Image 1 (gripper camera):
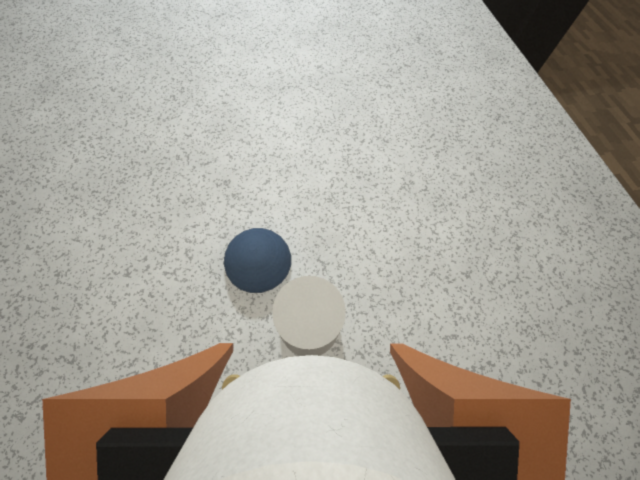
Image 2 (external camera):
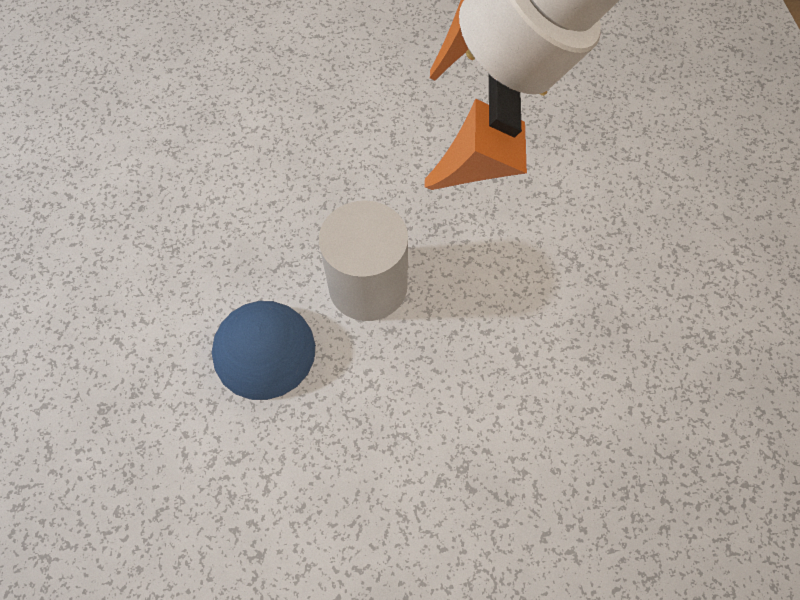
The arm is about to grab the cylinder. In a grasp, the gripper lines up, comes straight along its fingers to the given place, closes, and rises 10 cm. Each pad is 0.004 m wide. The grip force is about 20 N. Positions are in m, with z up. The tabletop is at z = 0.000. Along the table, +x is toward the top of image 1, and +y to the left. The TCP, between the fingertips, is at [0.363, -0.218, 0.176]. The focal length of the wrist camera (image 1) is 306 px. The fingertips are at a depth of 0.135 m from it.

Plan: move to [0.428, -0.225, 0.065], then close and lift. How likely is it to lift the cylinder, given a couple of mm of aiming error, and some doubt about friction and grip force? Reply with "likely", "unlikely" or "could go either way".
unlikely

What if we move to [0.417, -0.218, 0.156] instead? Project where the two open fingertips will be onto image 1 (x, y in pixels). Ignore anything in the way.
[253, 253] and [372, 254]

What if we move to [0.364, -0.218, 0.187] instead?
[227, 342] and [396, 342]
